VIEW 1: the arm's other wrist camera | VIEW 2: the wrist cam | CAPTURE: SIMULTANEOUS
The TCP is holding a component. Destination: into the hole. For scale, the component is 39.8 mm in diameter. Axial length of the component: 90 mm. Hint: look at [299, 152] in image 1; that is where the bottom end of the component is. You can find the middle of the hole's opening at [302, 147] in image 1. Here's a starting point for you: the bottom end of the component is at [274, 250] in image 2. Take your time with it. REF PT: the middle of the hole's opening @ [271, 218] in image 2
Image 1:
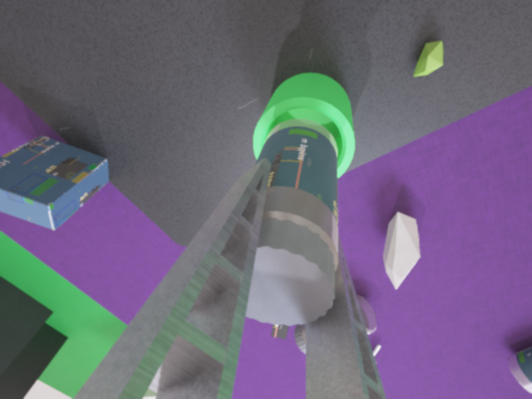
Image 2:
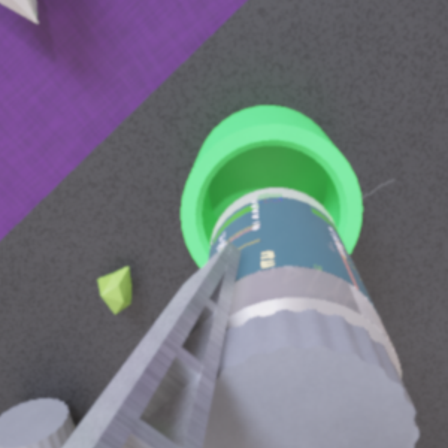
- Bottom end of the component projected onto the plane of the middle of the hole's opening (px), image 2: [272, 233]
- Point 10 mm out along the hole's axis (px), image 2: [272, 227]
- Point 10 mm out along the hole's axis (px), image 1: [300, 155]
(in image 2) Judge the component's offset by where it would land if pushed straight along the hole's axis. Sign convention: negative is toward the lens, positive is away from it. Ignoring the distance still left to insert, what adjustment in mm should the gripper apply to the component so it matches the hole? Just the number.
-5
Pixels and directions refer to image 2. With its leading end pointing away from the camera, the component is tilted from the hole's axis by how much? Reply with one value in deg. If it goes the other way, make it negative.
0.0
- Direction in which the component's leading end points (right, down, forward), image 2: [0.01, -0.46, 0.89]
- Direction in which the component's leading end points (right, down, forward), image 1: [0.19, -0.59, 0.78]
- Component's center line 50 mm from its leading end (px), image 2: [284, 326]
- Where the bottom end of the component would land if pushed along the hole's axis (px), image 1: [302, 139]
